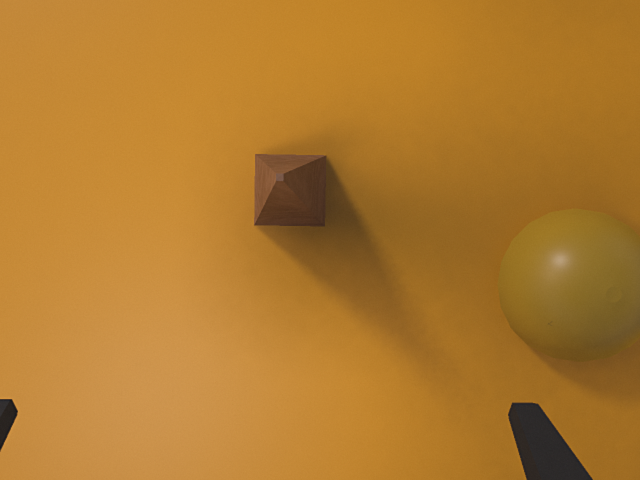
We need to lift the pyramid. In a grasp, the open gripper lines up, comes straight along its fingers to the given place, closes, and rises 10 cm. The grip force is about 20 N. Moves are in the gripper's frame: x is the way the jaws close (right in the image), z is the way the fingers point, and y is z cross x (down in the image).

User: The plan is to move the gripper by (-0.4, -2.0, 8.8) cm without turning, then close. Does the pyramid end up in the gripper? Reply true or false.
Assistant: false
